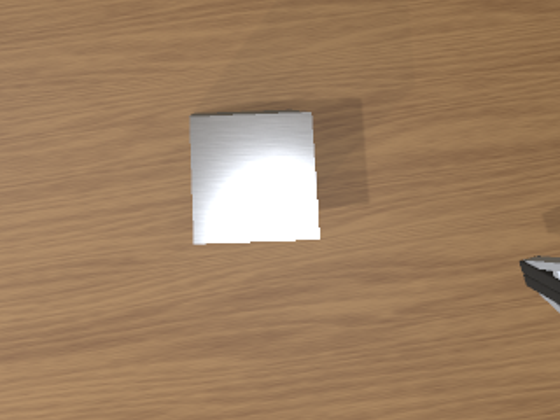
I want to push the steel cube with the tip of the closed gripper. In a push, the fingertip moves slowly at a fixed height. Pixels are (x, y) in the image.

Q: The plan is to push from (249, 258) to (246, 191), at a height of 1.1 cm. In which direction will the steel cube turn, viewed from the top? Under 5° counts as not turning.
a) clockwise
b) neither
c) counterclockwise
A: b
